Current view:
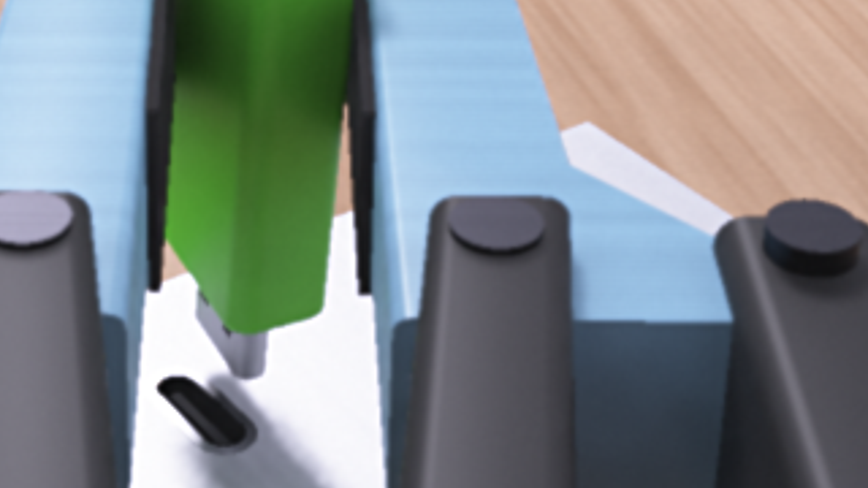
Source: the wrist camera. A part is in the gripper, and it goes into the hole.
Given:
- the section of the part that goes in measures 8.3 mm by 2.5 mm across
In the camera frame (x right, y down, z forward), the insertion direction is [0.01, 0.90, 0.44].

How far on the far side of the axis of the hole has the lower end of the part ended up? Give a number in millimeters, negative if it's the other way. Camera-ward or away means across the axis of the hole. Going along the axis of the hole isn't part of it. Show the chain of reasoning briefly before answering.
Tip at (229,344), hole at (200,410)
Gap along the axis ≈ 2.7 mm
Pushed straight in, it lands at (229,376)
Its miss has a component of 34.2 px to the far side
Scale that way ≈ 9.09 px/mm
Offset = 34.2 / 9.09 = 3.8 mm
Answer: 3.8
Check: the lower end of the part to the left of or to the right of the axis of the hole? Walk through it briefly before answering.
Tip at (229,344), hole at (200,410)
Gap along the axis ≈ 2.7 mm
Pushed straight in, it lands at (229,376)
Its miss has a component of 29.6 px right
Scale that way ≈ 14.6 px/mm
Offset = 29.6 / 14.6 = 2.0 mm
Answer: right
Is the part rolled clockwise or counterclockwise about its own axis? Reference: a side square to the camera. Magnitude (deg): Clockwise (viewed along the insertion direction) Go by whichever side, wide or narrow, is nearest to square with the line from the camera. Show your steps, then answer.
Across its tip, its midline runs from (212,348) to (245,340)
Square to the camera, that would run from (211,342) to (247,345)
So it's rolled about 28° counterclockwise
Answer: 28° counterclockwise
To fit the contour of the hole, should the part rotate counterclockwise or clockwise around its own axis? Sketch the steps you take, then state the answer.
Across its tip, its midline runs from (212,348) to (245,340)
Matched to the hole, that would run from (214,350) to (244,338)
So it's rolled about 9° clockwise
Answer: counterclockwise
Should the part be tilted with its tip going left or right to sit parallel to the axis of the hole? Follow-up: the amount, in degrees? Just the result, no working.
3° right
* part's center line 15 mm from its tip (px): (242,168)
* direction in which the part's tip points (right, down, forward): [-0.04, 0.86, 0.50]
